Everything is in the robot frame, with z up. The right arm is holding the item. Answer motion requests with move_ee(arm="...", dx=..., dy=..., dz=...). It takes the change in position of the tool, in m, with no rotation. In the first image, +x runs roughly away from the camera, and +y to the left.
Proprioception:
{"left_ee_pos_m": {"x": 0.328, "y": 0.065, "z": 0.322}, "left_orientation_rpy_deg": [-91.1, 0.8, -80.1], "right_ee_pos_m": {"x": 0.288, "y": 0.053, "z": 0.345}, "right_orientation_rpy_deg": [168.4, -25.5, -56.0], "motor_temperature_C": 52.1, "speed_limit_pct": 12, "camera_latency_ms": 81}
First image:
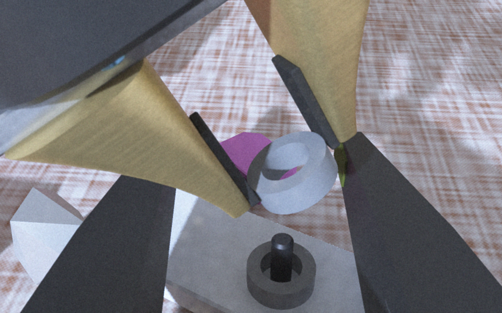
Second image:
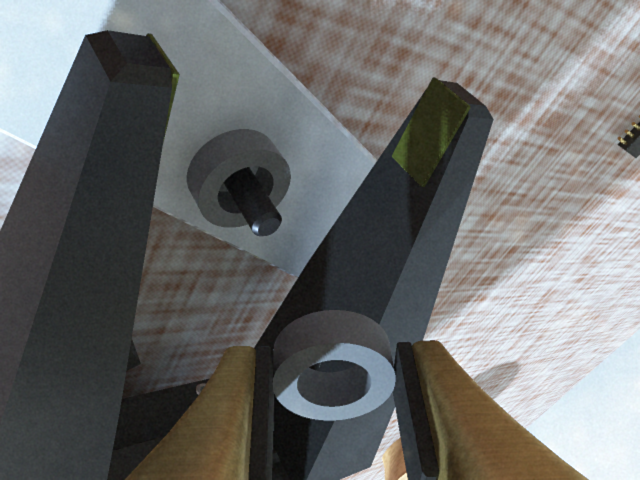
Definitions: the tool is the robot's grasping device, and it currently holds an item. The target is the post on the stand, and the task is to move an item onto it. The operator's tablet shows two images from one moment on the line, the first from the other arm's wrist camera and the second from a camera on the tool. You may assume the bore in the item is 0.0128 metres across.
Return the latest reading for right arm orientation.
[168.4, -25.5, -56.0]
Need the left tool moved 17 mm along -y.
move_ee(arm="left", dx=0.000, dy=-0.017, dz=0.000)
